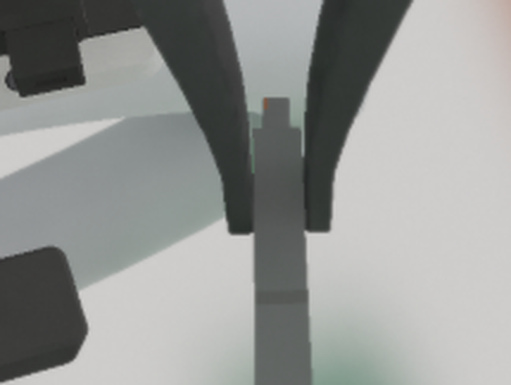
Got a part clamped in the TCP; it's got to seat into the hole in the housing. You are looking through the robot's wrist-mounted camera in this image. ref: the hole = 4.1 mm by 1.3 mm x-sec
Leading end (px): (276, 98)
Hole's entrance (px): (50, 82)
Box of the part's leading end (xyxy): [262, 96, 289, 100]
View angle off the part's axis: 62 deg
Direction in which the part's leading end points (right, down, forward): [-0.02, -0.91, 0.41]
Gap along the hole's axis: 3.3 mm
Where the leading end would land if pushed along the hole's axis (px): (270, 76)

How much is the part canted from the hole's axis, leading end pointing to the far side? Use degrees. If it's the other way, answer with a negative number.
0

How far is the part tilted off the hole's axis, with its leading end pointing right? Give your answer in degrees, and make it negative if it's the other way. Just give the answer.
12

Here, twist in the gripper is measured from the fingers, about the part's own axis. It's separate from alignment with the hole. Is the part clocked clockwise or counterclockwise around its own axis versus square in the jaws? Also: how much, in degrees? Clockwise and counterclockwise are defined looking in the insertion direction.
Hard to tell from this view: somewhere between 19 deg clockwise and 18 deg counterclockwise. A closer look or another angle would help.

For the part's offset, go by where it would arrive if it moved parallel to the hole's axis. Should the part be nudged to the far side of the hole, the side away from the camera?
No

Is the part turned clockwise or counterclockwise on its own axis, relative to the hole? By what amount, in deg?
Can't tell exactly from this view: probably between 32 deg clockwise and 6 deg counterclockwise. A closer look or another angle would help.

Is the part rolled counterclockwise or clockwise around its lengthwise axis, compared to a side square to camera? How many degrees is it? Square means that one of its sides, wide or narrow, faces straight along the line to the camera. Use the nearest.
Unclear from this view: probably between 21 deg clockwise and 17 deg counterclockwise. A closer look or another angle would help.
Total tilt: 12 deg
